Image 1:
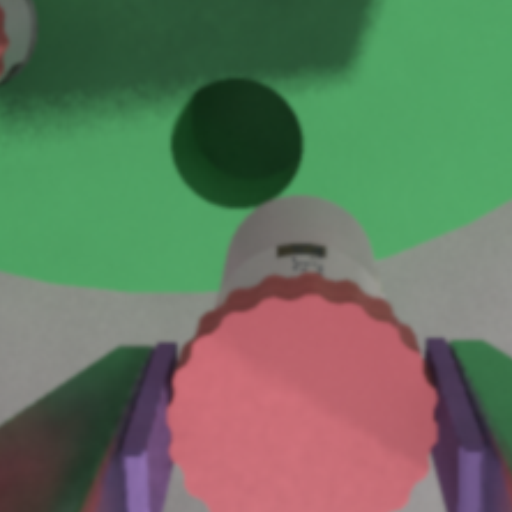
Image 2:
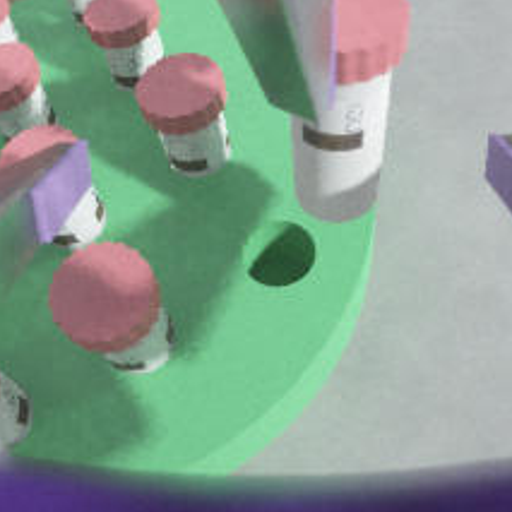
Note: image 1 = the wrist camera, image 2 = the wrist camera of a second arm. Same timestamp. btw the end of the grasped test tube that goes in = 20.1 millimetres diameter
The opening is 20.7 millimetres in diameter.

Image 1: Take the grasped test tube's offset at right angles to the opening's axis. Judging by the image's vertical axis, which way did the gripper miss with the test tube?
Down
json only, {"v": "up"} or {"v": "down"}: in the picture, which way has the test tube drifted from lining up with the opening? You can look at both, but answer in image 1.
{"v": "down"}
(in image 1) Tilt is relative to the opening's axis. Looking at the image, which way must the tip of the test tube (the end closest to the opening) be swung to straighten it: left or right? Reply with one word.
right
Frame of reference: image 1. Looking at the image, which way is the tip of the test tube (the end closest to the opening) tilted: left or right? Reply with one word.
left
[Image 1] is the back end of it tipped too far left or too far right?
right
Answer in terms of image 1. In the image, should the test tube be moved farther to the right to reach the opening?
No
